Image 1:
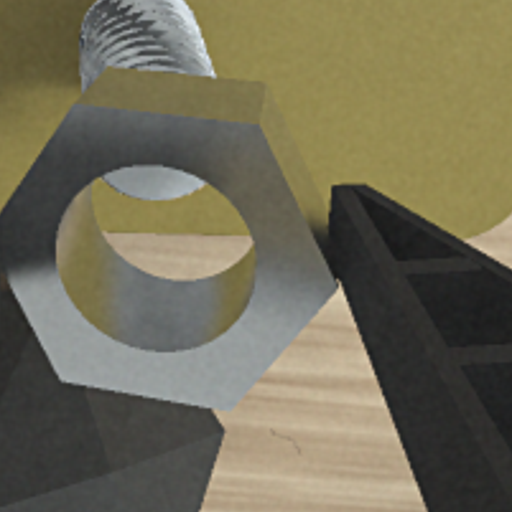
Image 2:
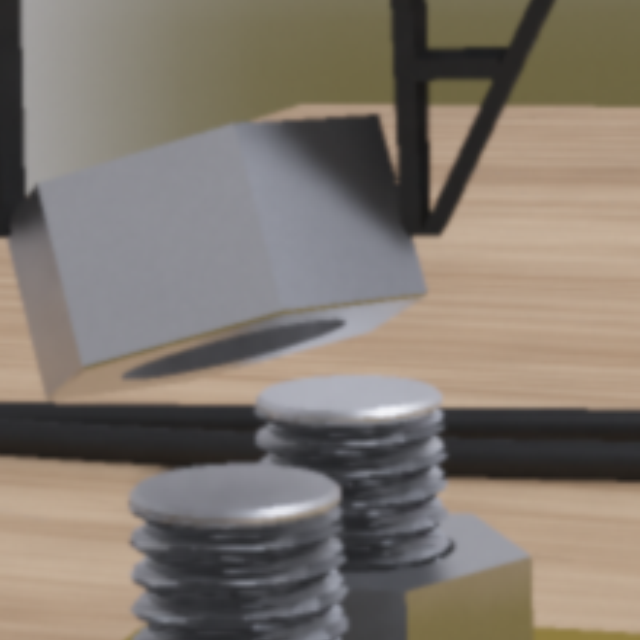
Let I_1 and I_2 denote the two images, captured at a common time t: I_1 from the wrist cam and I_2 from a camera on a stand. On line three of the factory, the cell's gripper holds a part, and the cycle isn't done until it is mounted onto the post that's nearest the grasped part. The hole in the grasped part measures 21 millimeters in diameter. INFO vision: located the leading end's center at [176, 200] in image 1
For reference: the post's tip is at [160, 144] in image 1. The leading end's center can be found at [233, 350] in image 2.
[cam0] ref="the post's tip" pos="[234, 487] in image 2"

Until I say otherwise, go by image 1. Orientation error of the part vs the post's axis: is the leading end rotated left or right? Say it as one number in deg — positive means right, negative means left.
12
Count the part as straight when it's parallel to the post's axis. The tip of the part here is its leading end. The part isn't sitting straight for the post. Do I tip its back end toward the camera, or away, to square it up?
Away
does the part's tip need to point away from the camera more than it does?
no
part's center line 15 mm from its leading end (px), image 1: [156, 253]
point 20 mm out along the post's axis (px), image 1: [181, 239]
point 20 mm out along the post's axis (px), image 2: [226, 270]
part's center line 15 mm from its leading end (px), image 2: [192, 191]
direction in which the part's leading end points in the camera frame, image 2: [0.22, 0.95, -0.21]
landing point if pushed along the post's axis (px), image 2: [238, 487]
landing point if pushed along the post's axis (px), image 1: [163, 144]
